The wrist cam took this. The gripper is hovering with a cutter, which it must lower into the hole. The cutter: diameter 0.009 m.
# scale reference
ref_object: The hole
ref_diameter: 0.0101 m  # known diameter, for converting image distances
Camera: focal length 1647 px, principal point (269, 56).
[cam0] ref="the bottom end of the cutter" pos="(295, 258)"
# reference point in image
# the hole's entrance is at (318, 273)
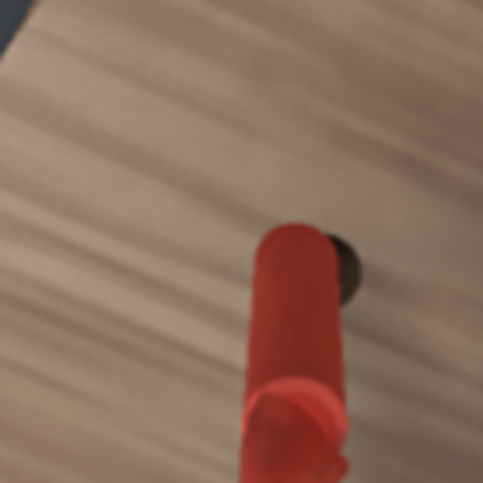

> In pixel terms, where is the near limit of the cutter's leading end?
(292, 227)

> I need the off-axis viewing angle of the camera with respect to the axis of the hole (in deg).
22°

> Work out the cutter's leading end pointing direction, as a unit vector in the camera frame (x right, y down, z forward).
[0.02, -0.23, 0.97]

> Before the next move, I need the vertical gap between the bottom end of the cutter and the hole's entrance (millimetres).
9 mm

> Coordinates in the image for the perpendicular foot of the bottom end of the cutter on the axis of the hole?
(321, 303)

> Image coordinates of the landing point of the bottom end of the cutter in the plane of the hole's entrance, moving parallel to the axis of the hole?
(293, 231)

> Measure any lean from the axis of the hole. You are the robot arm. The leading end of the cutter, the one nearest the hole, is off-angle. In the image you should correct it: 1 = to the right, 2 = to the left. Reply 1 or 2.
2

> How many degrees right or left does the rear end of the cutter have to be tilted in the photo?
2° right.

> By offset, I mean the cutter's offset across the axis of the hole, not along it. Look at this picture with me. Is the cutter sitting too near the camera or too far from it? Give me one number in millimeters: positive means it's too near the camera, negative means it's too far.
+5 mm

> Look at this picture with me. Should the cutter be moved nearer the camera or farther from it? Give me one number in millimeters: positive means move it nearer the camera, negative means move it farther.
-5 mm
